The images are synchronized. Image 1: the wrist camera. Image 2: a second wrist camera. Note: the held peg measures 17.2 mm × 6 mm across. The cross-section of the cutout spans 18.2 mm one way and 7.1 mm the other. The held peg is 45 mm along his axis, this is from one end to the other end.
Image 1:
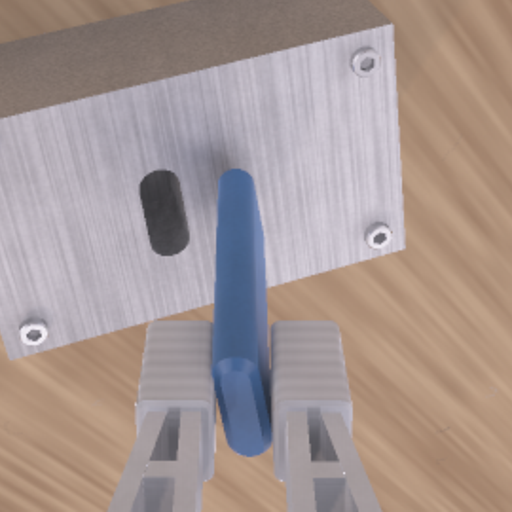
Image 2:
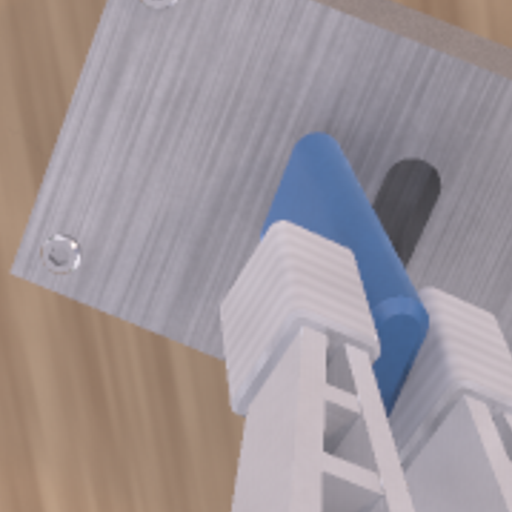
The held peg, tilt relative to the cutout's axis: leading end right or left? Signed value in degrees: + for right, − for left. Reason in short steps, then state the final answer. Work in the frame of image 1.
Leading end at (241, 207)
30 mm back along its center line: (242, 330)
If it were straight, that would be at (297, 327)
The difference has a component of 52.6 px left
At about 7.09 px/mm, that's 52.6 / 7.09 = 7.4 mm
Its tail end leans asin(7.4 / 30) = 14° that way, so its leading end points right
Answer: 14
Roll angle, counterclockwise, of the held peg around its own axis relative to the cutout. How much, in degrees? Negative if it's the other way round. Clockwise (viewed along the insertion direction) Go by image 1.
2
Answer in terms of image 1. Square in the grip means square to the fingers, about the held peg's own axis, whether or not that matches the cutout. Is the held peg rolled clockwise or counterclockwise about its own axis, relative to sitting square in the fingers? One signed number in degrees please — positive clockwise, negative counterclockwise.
-9
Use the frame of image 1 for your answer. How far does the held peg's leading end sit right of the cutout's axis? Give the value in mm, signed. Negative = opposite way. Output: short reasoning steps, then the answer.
Leading end at (241, 207), cutout at (164, 213)
Gap along the axis ≈ 3.4 mm
Pushed straight in, it lands at (236, 196)
Its miss has a component of 72.7 px right
Scale that way ≈ 5.82 px/mm
Offset = 72.7 / 5.82 = 12.5 mm
Answer: 12.5
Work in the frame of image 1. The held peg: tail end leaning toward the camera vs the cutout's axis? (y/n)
yes
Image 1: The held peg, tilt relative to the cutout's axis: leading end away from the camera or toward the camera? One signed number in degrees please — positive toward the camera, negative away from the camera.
-5
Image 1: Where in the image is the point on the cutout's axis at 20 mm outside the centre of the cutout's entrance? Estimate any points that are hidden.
(190, 288)
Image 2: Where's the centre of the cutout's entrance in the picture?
(394, 225)
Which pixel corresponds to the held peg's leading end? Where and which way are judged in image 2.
(298, 192)
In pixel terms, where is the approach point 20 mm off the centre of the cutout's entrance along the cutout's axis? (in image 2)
(394, 278)
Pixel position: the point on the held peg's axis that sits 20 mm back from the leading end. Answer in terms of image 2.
(328, 264)
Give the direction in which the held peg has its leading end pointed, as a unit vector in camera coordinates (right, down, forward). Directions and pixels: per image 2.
[-0.09, -0.40, 0.91]
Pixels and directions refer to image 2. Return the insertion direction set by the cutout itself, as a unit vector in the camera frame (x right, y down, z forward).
[0.14, -0.28, 0.95]
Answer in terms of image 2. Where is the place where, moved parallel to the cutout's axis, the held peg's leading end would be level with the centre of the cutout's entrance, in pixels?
(300, 185)
